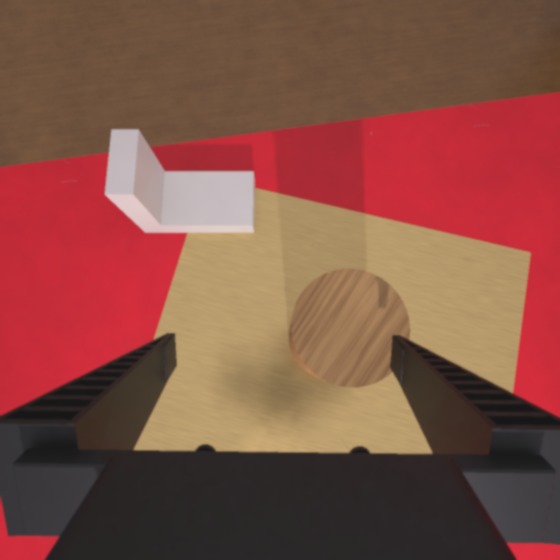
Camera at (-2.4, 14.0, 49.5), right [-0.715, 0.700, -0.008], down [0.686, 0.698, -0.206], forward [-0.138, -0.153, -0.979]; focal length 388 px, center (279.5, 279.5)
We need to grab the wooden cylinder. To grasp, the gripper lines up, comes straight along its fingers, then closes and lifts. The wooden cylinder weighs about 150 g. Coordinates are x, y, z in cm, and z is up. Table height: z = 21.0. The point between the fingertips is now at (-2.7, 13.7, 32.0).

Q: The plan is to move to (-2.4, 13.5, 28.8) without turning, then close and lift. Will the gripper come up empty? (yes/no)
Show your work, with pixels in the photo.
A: Open fingertips: (186, 354) and (368, 355)
Their height above the table: 7.8 cm
Way in: a finger hits the wooden cylinder at (376, 382).
Answer: yes

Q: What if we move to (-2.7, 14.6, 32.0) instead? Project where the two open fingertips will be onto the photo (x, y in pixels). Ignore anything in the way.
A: (190, 364) and (406, 366)

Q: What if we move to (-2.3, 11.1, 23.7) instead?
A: (179, 328) and (323, 330)

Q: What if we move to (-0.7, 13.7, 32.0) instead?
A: (140, 382) and (359, 385)

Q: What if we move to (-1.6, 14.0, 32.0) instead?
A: (161, 373) and (379, 375)

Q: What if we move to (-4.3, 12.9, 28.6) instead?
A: (206, 320) and (383, 321)

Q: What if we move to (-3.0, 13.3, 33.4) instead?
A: (167, 337) and (398, 339)

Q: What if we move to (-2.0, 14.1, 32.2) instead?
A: (168, 368) and (387, 370)

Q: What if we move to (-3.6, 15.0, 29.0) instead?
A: (221, 357) and (405, 359)
